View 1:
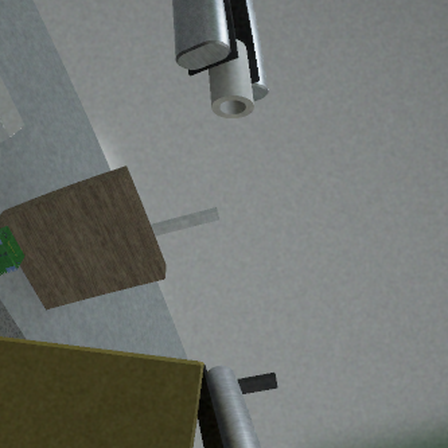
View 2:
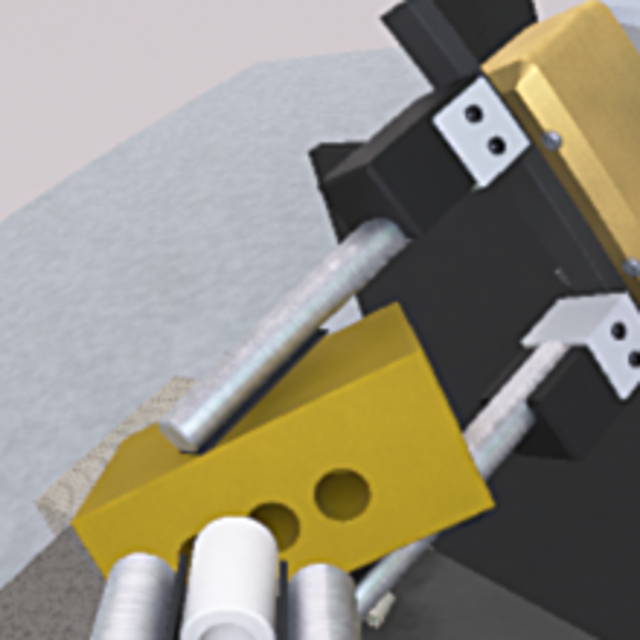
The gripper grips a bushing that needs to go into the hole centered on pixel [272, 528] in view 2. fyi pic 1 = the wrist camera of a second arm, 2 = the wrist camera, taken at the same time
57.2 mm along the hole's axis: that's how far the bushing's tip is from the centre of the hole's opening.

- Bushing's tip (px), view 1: (232, 107)
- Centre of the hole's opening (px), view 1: (124, 352)
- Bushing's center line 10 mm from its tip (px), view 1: (229, 74)
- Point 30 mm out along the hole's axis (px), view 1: (141, 221)
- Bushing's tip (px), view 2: (235, 554)
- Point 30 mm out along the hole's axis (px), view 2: (263, 605)
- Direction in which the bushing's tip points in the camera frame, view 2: [0.02, -0.50, 0.86]
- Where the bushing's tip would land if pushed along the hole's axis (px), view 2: (262, 417)
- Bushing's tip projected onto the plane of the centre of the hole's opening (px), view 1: (210, 362)

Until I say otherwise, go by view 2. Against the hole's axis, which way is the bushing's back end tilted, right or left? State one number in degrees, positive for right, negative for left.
2.8

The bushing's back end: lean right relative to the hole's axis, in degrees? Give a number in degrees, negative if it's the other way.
2.8

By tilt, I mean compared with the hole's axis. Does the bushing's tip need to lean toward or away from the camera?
It needs to lean away from the camera.

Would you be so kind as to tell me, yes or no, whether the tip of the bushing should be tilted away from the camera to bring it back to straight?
Yes

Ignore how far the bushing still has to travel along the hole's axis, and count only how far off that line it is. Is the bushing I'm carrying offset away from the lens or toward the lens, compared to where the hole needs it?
It's offset toward the lens.

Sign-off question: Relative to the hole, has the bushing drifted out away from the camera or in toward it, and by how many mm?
In toward the camera, 20.1 mm

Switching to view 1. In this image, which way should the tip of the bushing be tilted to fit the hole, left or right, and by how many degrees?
Left, 6.4 degrees
